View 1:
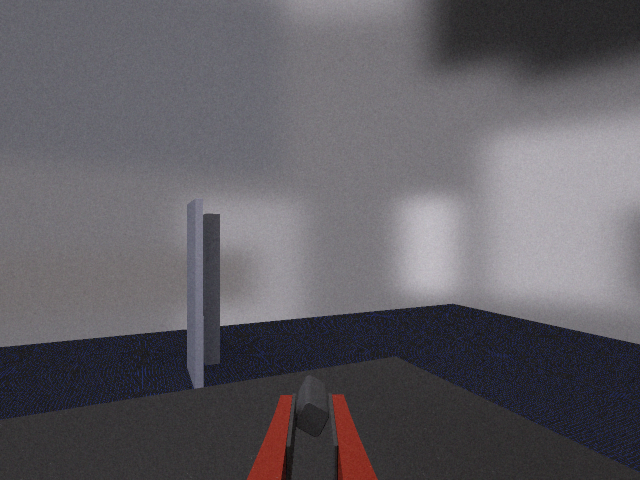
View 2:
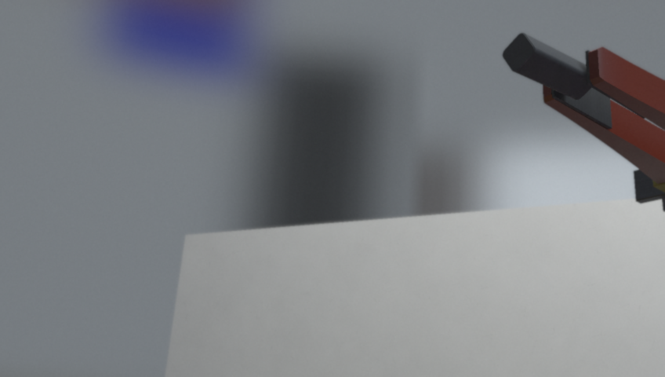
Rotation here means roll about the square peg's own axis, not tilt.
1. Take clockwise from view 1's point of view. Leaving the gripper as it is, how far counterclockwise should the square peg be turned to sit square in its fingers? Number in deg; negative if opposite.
28.1

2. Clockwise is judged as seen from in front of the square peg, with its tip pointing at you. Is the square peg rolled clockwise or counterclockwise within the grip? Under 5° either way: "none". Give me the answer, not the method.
counterclockwise

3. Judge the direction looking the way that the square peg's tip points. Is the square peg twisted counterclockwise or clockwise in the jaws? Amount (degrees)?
clockwise, 28.1°

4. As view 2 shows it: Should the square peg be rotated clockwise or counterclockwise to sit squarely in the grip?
clockwise
